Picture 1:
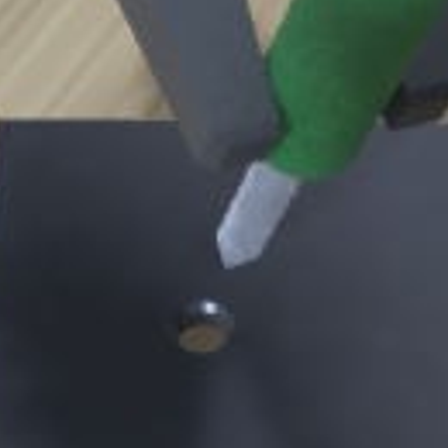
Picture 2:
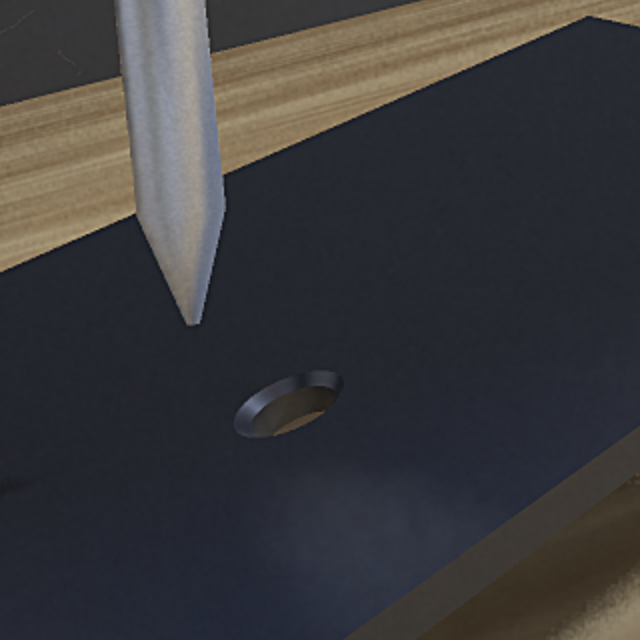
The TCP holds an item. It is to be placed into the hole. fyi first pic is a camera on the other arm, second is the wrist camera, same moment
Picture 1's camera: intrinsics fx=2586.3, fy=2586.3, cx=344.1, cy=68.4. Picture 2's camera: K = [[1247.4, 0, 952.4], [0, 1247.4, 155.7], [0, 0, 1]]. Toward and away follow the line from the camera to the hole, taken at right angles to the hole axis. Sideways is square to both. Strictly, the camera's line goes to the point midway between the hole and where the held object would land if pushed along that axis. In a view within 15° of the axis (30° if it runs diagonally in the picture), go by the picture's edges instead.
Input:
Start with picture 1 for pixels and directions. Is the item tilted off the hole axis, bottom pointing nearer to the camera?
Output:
no
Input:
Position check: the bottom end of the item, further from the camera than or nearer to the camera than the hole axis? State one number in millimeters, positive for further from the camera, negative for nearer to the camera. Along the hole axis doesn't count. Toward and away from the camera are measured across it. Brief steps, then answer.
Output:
Picture 1: bottom at (227,264), hole at (202,327)
Picture 2: bottom at (193,323), hole at (289,402)
Let g be the gap along the axis, d the offset away from picture 1's camera, and s the offset to the right in picture 1
s ≈ 2.9 mm
In picture 1 it looks 6.9 mm out along the axis: 0.65 g + 0.76 d - 0.01 s = 6.9
In picture 2 it looks 7.8 mm out along the axis: 0.88 g - 0.12 d + 0.47 s = 7.8
Solving: g = 7.7 mm, d = 2.6 mm
Final answer: 2.6
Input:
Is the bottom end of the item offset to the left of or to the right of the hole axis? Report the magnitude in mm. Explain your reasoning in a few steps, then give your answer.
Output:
Bottom at (227,264), hole at (202,327)
Gap along the axis ≈ 7.7 mm
Pushed straight in, it lands at (227,309)
Its miss has a component of 25.7 px to the right
Scale that way ≈ 8.83 px/mm
Offset = 25.7 / 8.83 = 2.9 mm
Final answer: right, 2.9 mm
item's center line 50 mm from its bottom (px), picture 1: (326,78)
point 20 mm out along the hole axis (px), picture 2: (174,159)
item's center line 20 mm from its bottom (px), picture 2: (163,36)
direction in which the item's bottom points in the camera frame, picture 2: [0.06, 1.00, 0.07]
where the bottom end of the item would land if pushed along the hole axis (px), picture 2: (236,410)
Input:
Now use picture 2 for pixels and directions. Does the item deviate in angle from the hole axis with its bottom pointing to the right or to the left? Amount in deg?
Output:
left, 17°
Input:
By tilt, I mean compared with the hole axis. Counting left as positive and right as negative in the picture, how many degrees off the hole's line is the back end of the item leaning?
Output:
-17°
